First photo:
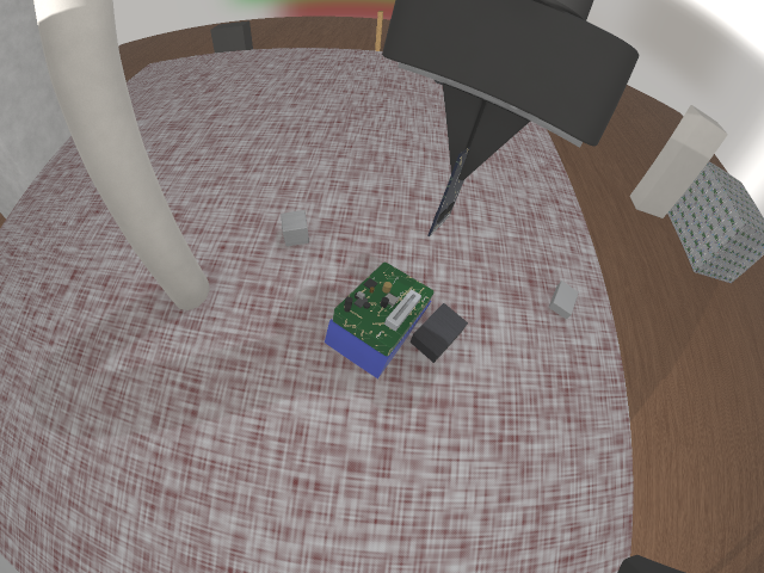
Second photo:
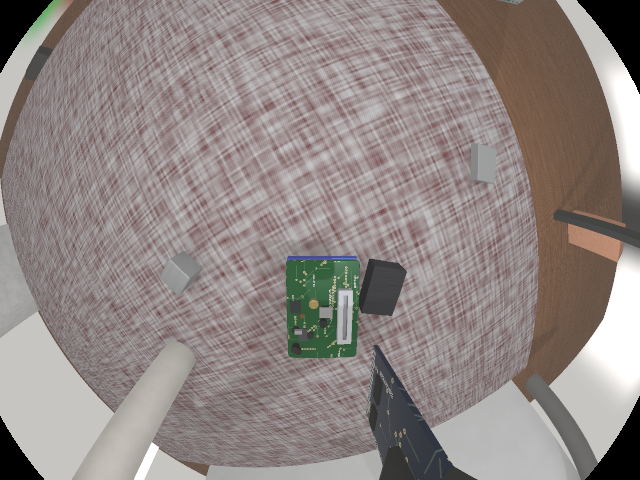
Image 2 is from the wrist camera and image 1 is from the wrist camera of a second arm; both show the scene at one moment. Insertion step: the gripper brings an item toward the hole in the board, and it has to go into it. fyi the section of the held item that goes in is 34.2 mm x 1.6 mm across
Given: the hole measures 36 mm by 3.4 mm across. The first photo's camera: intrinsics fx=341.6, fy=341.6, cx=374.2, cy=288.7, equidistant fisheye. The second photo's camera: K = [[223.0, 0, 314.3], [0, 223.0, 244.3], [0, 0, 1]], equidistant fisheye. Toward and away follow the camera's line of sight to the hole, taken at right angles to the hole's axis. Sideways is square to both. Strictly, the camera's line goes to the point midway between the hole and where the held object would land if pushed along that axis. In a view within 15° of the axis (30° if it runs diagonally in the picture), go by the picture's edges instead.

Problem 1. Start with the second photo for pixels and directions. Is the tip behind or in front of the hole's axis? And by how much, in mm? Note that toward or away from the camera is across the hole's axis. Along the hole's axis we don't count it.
0 mm

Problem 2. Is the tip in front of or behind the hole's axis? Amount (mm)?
0 mm

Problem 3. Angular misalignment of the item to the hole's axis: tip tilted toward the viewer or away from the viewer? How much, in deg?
0°
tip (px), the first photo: (439, 225)
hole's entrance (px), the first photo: (404, 306)
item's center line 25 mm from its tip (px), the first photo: (451, 194)
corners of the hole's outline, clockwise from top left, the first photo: (413, 293), (416, 295), (396, 320), (392, 318)
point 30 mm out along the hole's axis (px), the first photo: (415, 281)
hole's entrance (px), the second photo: (345, 318)
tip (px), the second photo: (371, 380)
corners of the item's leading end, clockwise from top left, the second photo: (373, 344), (377, 344), (369, 410), (365, 410)
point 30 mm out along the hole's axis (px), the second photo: (351, 333)
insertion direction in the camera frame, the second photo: [0.00, 0.00, 1.00]
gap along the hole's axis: 83 mm
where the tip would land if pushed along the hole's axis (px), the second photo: (345, 318)
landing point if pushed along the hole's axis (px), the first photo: (405, 306)
